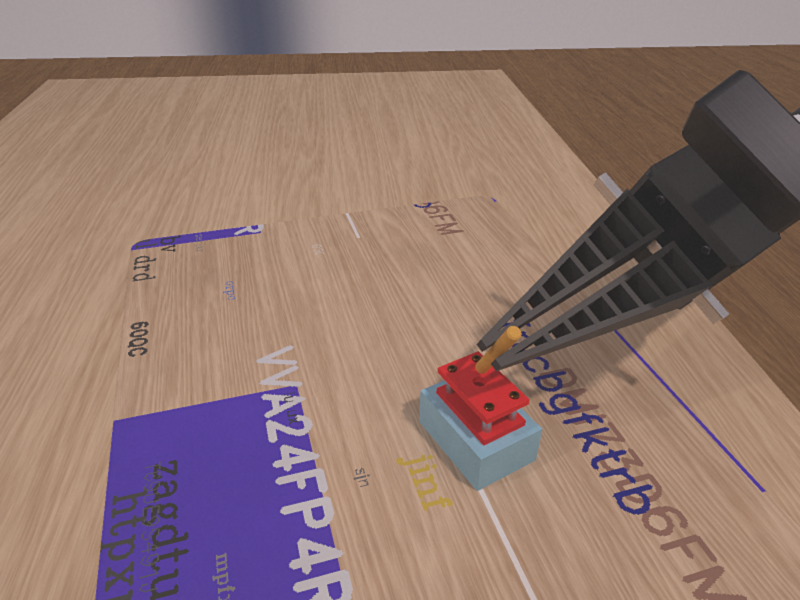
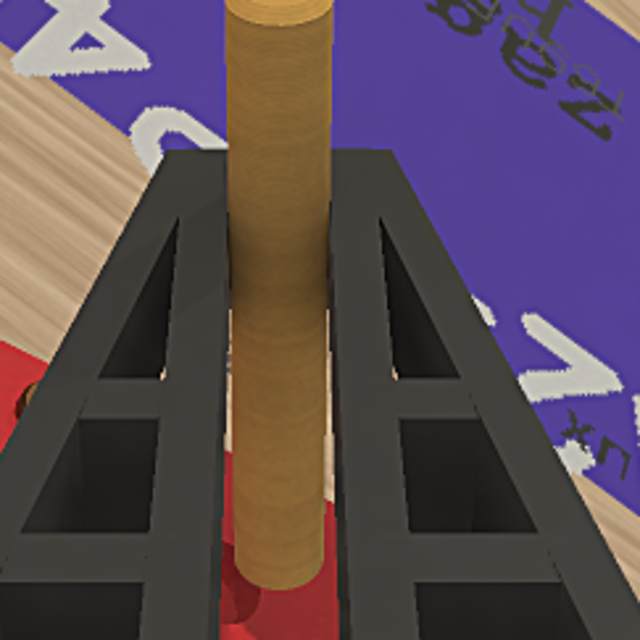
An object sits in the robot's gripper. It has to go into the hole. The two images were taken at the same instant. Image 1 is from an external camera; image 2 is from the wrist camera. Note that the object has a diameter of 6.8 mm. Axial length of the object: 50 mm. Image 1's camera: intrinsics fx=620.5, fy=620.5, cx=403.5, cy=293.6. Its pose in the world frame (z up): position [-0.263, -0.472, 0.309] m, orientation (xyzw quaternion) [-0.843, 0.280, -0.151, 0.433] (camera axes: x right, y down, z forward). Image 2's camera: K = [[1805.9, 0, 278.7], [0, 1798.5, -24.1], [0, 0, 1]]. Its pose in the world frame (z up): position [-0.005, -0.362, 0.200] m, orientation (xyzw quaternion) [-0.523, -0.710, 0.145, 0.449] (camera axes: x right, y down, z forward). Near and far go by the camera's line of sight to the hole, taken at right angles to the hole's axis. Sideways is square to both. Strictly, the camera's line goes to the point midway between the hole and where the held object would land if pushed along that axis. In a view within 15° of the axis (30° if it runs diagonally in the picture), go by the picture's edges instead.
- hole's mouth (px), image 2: (219, 580)
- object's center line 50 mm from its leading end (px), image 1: (514, 332)
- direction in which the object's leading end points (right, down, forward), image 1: [-0.18, 0.42, 0.89]
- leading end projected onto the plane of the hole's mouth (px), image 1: (480, 378)
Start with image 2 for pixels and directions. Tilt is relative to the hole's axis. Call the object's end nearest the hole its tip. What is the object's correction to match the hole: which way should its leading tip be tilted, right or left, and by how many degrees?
Left, 29.4 degrees
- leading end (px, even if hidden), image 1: (481, 368)
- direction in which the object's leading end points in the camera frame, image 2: [0.00, 0.87, 0.49]
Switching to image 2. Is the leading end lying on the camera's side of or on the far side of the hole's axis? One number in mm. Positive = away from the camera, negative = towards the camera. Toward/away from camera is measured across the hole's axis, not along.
-1
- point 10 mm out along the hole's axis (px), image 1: (481, 366)
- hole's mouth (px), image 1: (479, 381)
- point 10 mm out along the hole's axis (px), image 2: (281, 515)
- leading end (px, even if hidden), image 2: (279, 563)
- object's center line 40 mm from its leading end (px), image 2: (279, 122)
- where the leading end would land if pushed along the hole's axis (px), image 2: (234, 608)
